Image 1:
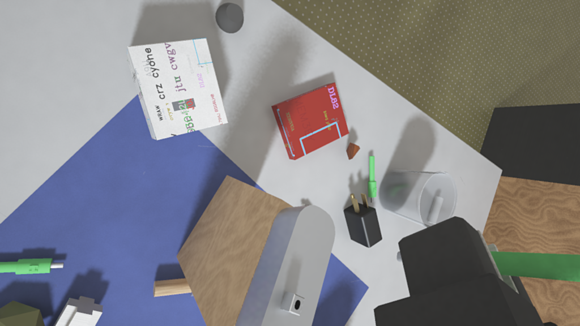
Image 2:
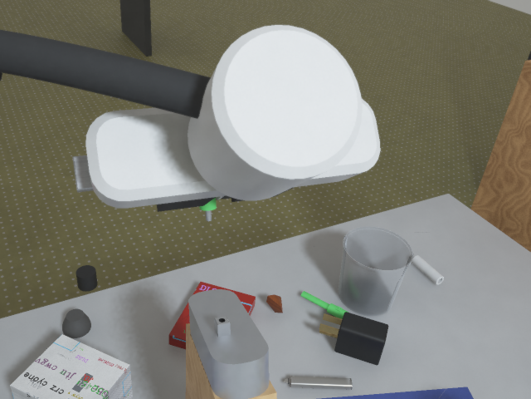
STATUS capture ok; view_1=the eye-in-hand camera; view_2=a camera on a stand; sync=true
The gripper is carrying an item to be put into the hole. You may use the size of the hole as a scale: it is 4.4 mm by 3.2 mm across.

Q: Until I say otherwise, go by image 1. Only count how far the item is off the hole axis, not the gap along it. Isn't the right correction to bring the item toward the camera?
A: Yes
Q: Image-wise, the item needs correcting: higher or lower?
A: Lower
